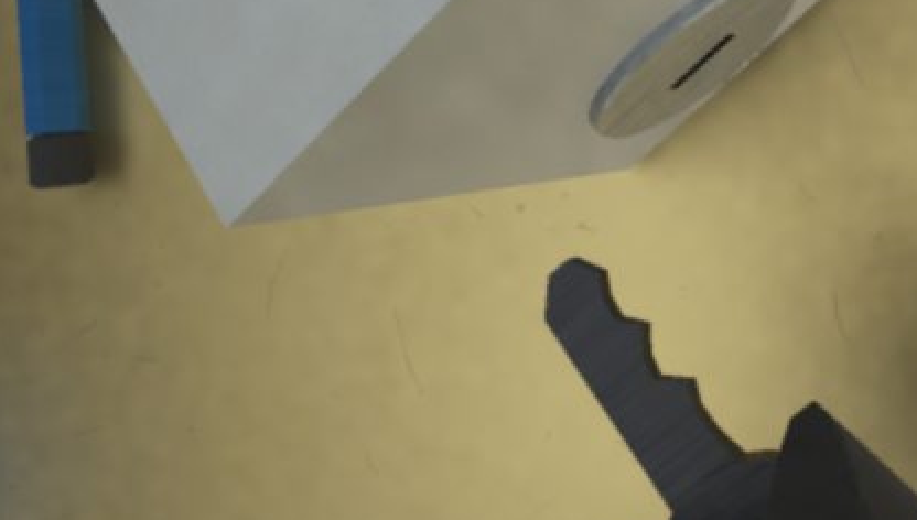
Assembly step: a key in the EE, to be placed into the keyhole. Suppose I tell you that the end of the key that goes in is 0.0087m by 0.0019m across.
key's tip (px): (562, 265)
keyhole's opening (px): (701, 61)
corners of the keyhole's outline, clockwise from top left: (667, 88), (728, 33), (736, 34), (676, 89)
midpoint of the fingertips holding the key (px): (736, 492)
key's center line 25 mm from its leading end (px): (718, 494)
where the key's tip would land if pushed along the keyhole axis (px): (502, 178)
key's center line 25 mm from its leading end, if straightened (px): (718, 494)

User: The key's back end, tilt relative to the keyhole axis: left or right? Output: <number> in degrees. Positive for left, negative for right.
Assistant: 0

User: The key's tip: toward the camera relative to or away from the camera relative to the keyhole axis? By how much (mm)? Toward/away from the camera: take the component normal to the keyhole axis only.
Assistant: toward, 8.9 mm

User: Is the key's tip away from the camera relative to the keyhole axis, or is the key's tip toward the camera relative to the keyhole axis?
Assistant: toward

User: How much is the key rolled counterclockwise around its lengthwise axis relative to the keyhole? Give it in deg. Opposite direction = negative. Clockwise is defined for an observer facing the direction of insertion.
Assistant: 0

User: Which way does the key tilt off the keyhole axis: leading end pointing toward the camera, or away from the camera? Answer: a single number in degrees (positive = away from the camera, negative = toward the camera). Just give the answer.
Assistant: 0
